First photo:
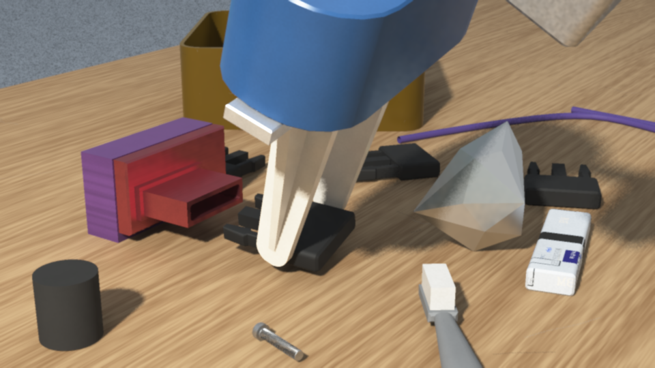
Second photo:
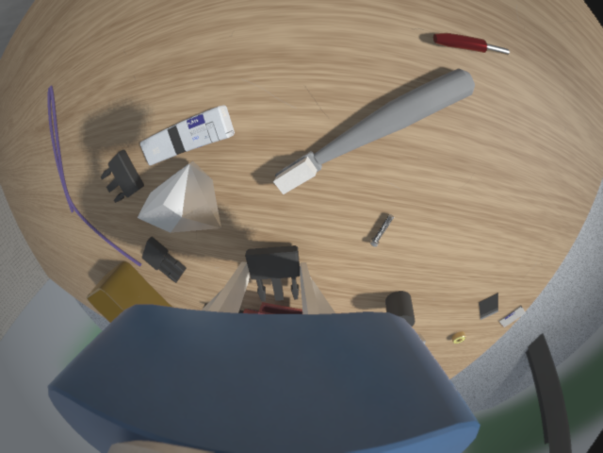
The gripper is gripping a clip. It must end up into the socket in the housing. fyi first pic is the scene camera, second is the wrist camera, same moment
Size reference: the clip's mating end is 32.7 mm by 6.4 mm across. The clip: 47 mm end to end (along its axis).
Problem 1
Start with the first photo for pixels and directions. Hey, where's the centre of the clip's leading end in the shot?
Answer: (241, 215)
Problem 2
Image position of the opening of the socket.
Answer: (215, 202)
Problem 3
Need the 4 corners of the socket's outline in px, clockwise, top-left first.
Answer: (190, 205), (239, 183), (240, 198), (190, 221)
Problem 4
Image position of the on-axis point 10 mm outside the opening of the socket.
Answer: (233, 206)
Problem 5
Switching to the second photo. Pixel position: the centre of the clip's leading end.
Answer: (279, 297)
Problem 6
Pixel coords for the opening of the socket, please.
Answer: (282, 311)
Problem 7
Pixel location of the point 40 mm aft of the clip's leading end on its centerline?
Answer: (272, 258)
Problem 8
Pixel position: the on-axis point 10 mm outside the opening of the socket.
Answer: (281, 304)
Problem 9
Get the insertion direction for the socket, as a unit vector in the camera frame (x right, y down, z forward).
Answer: [0.00, 0.82, 0.57]
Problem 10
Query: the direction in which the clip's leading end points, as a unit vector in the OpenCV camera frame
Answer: [0.10, 0.87, 0.49]
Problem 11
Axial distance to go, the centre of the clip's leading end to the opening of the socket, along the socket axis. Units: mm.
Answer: 11.9 mm
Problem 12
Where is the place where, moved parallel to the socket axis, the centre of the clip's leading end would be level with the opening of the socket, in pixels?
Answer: (280, 306)
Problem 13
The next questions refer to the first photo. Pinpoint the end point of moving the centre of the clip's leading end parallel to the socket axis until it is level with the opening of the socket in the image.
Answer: (220, 210)
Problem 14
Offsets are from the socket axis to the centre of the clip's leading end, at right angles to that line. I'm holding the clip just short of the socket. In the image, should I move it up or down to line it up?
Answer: up
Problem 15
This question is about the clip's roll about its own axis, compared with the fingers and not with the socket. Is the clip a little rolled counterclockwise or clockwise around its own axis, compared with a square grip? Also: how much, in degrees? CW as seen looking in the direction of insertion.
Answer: 0°
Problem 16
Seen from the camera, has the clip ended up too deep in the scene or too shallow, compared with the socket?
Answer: Too deep
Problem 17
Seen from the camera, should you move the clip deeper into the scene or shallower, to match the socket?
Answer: Shallower
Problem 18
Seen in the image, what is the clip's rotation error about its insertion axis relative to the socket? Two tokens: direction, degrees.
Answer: anticlockwise 12
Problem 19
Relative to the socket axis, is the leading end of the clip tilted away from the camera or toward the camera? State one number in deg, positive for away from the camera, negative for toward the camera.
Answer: -8
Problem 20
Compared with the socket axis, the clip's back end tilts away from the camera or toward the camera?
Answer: away
